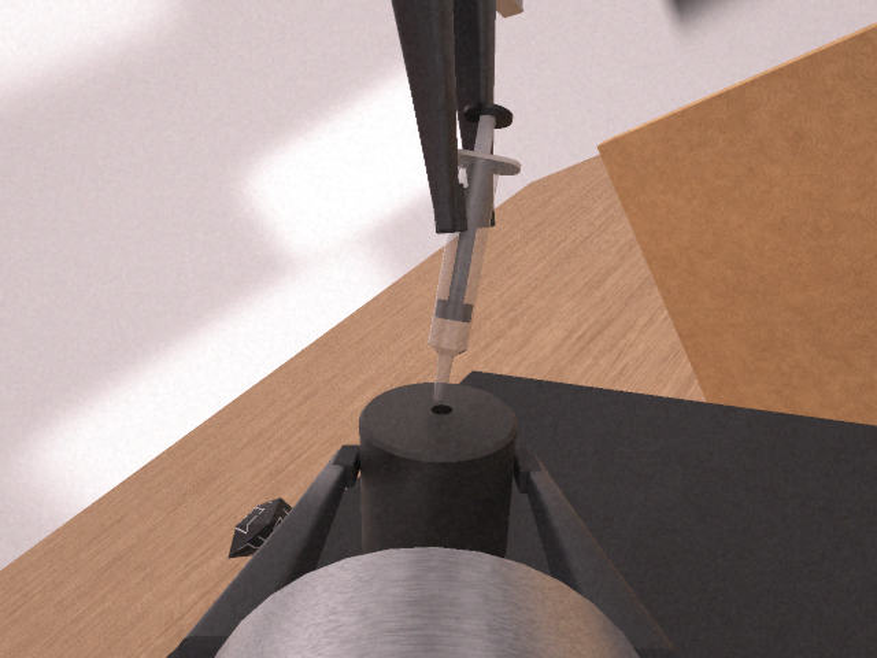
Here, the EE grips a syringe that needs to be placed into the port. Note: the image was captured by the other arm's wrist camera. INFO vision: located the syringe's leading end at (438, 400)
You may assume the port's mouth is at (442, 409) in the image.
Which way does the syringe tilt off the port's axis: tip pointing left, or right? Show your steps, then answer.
Tip at (438, 400)
50 mm back along its center line: (464, 253)
If it were straight, that would be at (442, 251)
The difference has a component of 22.2 px right
At about 3.15 px/mm, that's 22.2 / 3.15 = 7.0 mm
Its rear end leans asin(7.0 / 50) = 8° that way, so its tip points left
Answer: Left
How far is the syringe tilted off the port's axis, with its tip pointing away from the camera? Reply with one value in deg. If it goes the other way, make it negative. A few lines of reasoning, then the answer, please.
If it were straight, the syringe would be seen about 64° from end-on
It's seen about 78° from end-on
Its rear end leans 78 - 64 = 14° farther from the camera, so its tip points closer to the camera
Answer: -14
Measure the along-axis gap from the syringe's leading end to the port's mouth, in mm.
3.3
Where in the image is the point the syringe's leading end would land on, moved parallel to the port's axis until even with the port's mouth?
(437, 409)
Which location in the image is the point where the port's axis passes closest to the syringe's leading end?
(442, 400)
